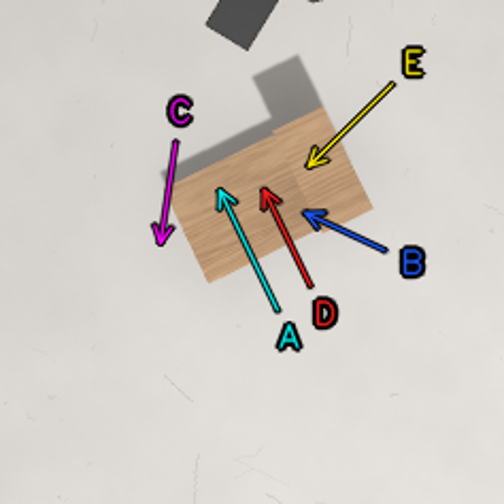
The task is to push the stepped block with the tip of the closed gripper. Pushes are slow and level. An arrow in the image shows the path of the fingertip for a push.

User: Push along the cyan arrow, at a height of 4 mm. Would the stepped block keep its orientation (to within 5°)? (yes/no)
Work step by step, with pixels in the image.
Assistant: The push goes from [277, 310] to [220, 190].
In the image, it goes mostly up.
The center of mass is at [290, 184].
The push's line passes left of the center of mass.
Pushing up, left of the center of mass, turns it clockwise.
Answer: no
